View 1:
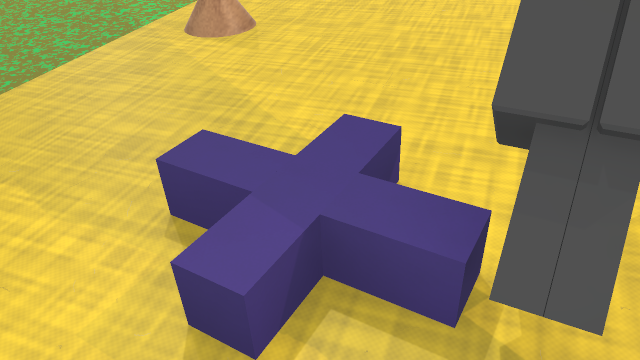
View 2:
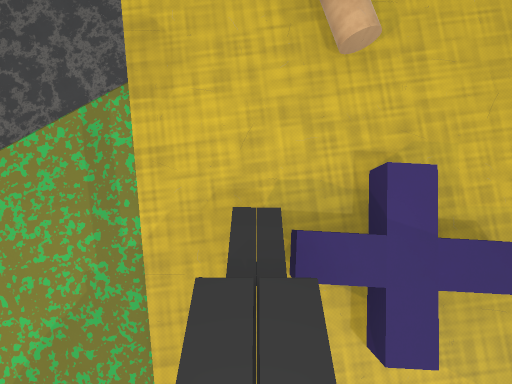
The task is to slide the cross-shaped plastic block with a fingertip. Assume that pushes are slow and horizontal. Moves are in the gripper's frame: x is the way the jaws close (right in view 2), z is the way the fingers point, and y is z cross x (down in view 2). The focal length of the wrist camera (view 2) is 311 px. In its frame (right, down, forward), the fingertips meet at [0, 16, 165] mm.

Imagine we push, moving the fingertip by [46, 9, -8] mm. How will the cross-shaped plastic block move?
It slides along with almost no turn.

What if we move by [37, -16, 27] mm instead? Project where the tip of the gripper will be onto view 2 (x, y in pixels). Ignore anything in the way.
[322, 168]

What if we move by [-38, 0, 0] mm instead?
[184, 222]
